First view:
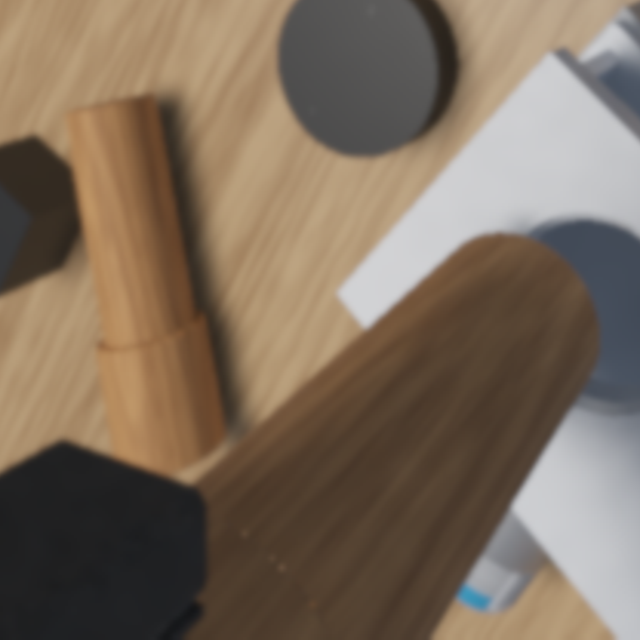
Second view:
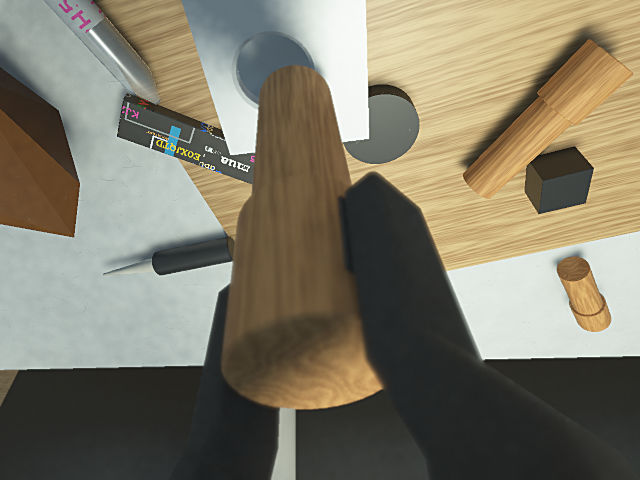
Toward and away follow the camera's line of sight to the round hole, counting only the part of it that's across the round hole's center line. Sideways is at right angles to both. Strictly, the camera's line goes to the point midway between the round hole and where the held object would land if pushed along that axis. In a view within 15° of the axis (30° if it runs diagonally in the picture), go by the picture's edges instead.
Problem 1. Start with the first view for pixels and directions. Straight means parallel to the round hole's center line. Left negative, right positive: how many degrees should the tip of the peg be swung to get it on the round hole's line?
2°
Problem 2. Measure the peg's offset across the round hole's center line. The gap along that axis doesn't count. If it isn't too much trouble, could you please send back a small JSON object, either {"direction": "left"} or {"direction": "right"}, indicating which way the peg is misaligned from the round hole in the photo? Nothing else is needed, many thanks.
{"direction": "left"}
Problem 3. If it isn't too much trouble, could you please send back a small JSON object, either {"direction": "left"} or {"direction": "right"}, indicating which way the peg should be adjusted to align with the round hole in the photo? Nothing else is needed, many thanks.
{"direction": "right"}
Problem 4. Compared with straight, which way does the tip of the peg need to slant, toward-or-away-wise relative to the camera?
Away from the camera
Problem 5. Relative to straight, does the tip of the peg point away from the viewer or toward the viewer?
toward
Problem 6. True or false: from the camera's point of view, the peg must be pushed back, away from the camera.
False
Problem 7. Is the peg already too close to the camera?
No
